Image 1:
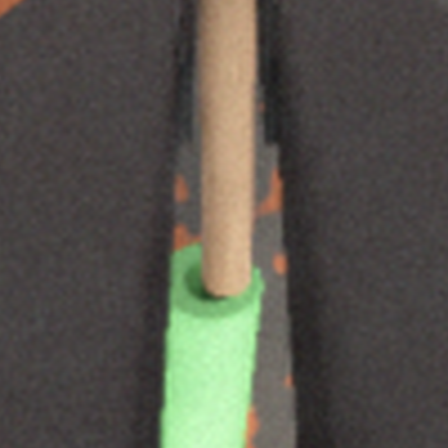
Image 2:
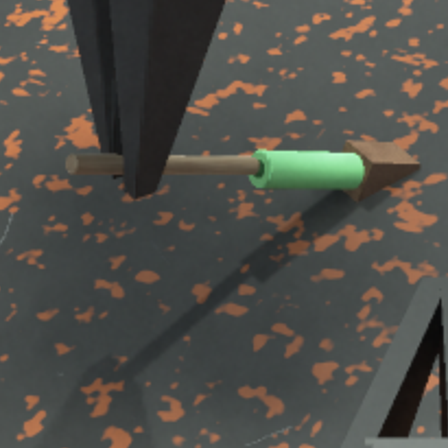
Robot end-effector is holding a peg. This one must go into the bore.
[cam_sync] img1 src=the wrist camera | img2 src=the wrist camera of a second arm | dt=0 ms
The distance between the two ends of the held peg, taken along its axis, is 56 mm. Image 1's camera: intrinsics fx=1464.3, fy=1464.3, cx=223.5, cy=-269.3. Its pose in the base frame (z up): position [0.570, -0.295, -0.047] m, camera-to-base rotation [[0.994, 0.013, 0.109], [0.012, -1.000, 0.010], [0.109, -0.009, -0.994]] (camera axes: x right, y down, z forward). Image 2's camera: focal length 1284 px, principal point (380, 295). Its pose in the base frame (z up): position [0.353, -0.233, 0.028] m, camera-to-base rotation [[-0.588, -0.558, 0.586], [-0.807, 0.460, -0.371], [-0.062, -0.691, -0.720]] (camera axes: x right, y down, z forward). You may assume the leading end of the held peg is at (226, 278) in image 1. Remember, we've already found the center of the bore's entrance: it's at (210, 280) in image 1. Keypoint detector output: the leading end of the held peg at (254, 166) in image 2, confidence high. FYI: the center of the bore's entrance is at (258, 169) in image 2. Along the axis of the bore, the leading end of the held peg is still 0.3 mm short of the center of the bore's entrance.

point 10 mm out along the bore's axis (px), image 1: (216, 206)
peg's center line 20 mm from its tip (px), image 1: (227, 130)
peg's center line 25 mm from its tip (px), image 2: (178, 165)
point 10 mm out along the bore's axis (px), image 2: (227, 168)
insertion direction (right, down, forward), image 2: [0.73, -0.05, 0.68]
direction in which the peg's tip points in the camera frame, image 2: [0.68, -0.07, 0.73]
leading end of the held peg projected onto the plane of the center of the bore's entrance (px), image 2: (255, 166)
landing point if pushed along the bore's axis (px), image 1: (226, 280)
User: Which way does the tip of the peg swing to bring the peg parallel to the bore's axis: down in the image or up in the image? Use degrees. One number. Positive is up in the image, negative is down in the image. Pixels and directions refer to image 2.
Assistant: -1
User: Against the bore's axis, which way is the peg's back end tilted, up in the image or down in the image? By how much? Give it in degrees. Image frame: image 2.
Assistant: 1 degree down
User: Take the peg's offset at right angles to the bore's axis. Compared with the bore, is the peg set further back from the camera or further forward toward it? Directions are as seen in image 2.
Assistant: Further back
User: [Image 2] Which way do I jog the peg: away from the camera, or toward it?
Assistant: toward
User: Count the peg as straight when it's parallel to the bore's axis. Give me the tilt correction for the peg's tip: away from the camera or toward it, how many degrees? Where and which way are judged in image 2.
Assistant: Toward the camera, 4°
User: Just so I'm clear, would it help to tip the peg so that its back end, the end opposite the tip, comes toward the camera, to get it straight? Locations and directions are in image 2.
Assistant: No
